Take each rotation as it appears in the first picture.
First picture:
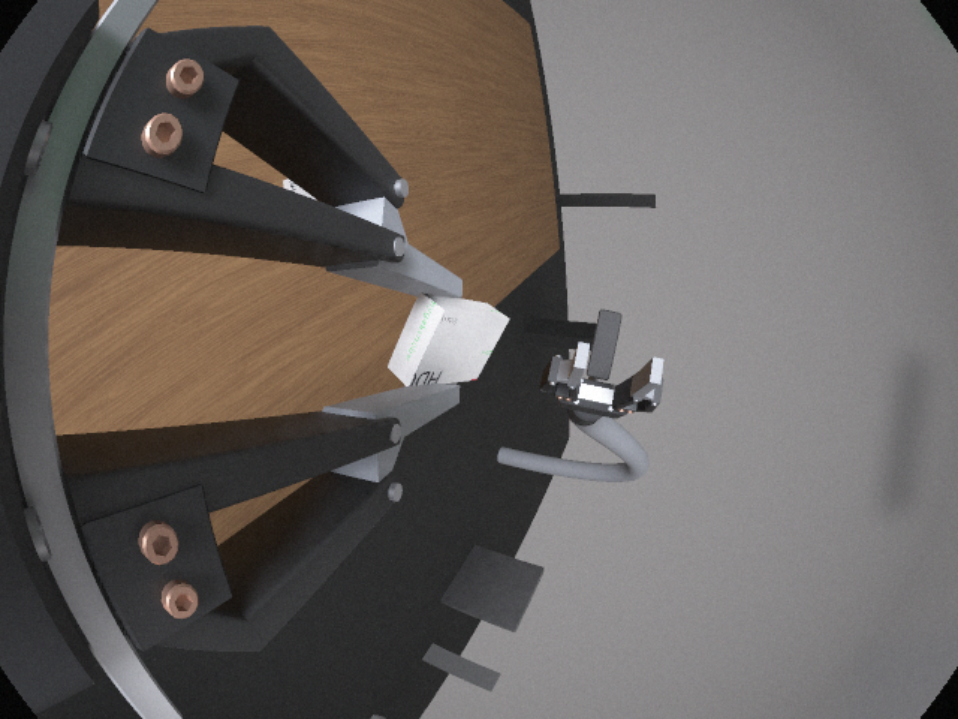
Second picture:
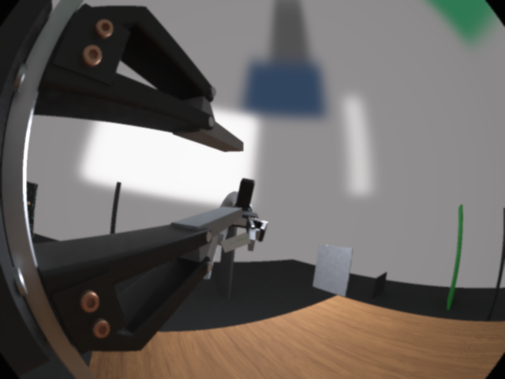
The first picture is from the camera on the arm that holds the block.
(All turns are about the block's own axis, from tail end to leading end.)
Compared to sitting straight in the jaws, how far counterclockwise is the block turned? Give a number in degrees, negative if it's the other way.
-31
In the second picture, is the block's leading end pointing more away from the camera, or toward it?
Toward
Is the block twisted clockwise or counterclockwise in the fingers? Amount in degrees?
Clockwise, 31°
